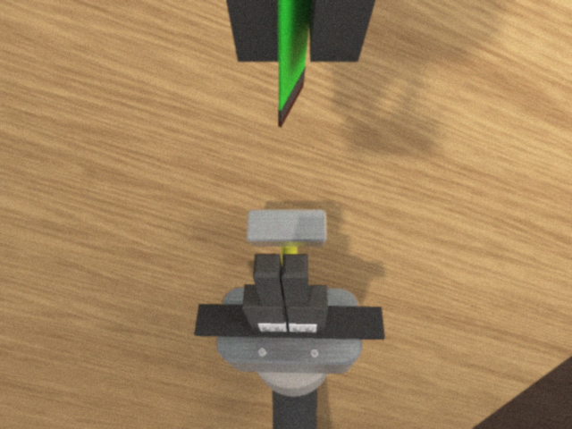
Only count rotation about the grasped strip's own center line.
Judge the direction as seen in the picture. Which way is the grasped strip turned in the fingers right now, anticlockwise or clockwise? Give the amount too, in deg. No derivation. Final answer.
26° clockwise

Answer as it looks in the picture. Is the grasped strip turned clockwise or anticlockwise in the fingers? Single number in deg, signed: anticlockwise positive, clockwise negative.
-26

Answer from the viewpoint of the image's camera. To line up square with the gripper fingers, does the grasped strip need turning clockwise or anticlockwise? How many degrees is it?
26° anticlockwise
